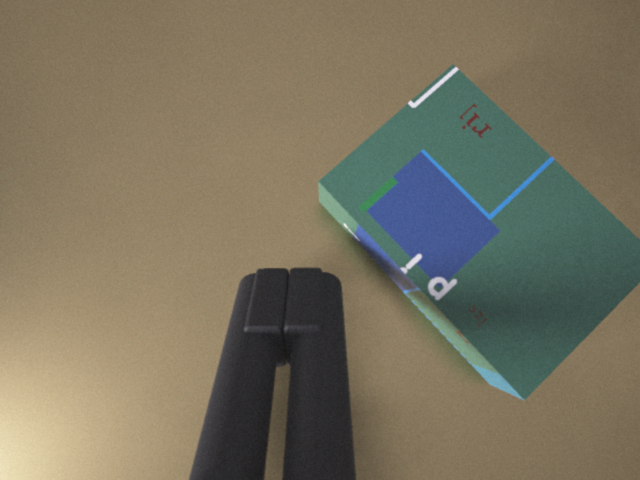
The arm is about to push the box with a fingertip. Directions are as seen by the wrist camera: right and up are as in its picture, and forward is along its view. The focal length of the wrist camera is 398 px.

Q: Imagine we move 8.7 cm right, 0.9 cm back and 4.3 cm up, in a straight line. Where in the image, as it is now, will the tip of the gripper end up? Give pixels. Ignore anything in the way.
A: [602, 133]

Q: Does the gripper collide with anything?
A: Yes.

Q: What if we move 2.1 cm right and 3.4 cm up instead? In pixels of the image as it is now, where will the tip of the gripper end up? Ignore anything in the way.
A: [362, 171]

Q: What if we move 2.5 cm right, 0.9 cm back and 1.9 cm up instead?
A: [379, 222]

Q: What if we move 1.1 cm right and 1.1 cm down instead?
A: [328, 322]
